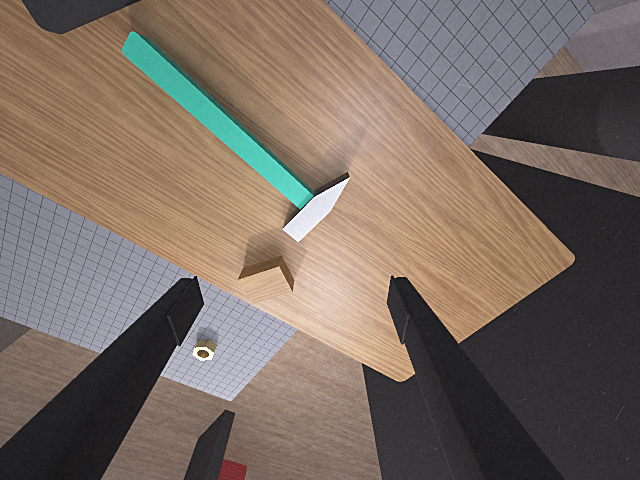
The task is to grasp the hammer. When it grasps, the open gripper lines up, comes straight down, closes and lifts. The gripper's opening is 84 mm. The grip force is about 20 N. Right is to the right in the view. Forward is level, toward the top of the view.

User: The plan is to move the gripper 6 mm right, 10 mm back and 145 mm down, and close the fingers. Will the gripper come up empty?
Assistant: No

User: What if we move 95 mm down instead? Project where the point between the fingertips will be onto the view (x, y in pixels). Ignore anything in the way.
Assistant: (304, 211)

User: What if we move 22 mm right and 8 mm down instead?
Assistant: (342, 278)
